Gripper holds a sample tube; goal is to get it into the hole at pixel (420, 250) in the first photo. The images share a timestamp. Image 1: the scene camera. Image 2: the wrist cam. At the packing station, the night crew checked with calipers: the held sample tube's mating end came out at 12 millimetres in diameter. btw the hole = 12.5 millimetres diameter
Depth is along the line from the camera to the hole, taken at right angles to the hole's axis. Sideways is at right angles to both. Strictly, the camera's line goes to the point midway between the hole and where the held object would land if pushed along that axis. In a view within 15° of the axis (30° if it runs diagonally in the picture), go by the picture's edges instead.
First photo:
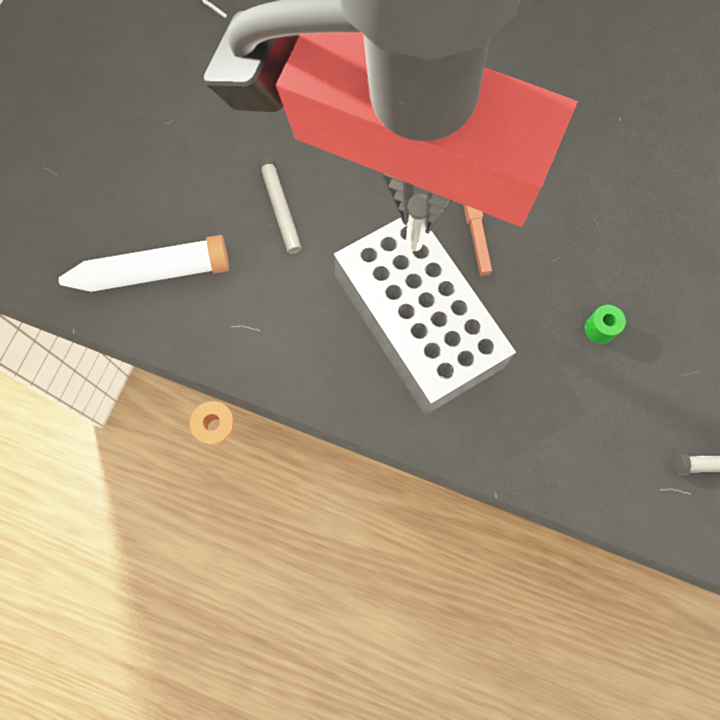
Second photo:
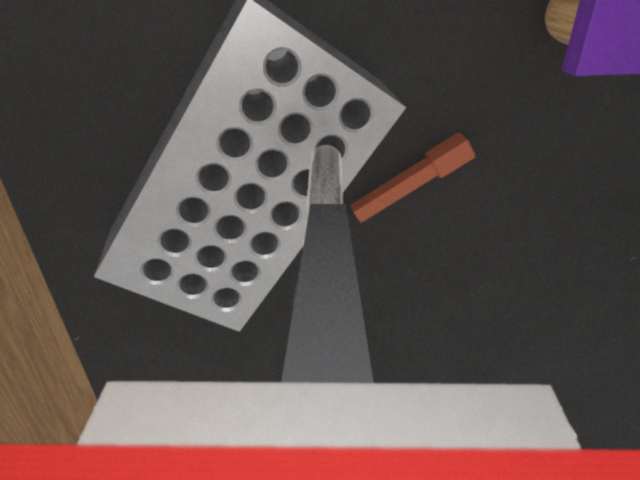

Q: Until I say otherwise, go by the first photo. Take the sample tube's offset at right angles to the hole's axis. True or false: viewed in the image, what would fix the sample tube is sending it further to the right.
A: True
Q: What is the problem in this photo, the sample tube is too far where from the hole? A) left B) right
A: A
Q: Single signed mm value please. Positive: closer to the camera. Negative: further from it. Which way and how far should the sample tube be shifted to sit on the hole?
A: -4.5
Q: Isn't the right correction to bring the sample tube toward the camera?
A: No
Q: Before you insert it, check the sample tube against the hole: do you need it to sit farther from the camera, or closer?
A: Farther
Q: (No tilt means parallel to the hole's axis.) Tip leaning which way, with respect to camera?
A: Away from the camera.
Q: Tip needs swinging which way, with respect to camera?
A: Toward the camera.
